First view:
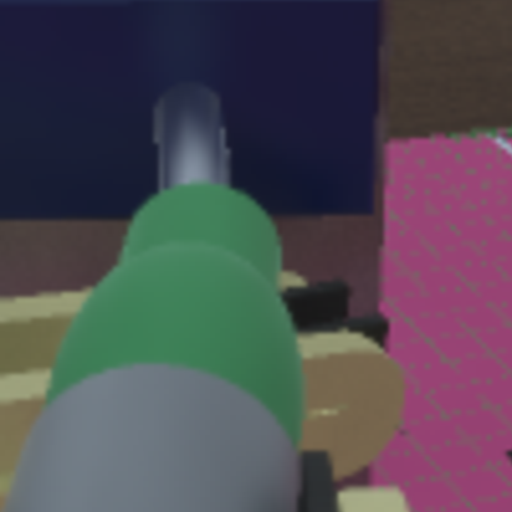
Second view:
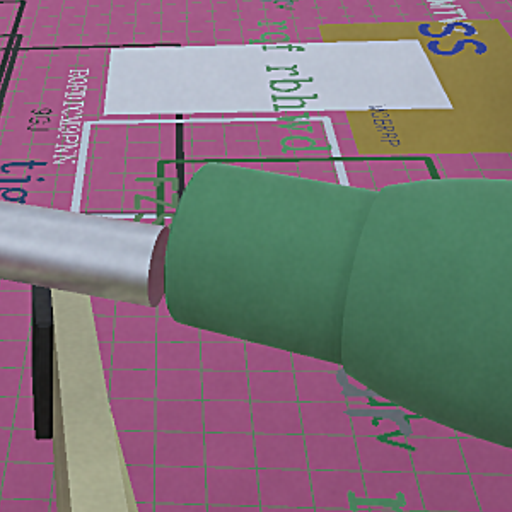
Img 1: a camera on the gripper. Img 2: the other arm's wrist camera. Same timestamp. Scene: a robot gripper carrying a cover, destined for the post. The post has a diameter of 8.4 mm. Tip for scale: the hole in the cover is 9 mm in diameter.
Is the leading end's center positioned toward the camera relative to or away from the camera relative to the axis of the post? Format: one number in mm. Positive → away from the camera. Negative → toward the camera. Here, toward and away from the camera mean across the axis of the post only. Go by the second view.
-2

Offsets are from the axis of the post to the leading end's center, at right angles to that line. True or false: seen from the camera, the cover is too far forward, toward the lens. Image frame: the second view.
True

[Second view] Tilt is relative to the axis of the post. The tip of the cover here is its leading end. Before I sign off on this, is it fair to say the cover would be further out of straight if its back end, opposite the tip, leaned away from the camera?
No

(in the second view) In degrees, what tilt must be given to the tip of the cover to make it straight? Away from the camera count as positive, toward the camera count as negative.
-6°

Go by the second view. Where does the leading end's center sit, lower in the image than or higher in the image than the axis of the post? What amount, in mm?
Higher, 3 mm

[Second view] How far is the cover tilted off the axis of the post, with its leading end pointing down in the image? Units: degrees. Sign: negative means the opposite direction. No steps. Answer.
-3

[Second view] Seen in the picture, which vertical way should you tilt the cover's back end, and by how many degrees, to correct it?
Up, 3°

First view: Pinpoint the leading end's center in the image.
x=202, y=254

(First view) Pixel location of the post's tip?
x=203, y=271

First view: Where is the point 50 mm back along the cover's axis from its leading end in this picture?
x=157, y=507

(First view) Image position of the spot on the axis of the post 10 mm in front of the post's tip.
x=207, y=314

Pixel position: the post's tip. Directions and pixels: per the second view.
x=160, y=266

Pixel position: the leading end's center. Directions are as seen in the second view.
x=195, y=242

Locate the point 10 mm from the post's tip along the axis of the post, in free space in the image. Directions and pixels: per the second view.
x=258, y=283

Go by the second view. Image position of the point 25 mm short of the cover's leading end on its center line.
x=462, y=300

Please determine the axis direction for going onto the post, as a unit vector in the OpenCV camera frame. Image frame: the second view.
[-0.91, -0.14, 0.39]

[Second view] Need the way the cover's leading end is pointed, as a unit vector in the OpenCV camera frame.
[-0.86, -0.18, 0.48]

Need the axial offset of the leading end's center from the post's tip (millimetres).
4 mm

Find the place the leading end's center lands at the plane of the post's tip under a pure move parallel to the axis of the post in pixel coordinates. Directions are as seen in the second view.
x=159, y=236

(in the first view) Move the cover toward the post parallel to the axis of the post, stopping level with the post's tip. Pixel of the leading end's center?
x=201, y=239

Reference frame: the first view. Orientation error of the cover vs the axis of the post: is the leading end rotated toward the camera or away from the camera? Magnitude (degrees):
Away, 1 deg
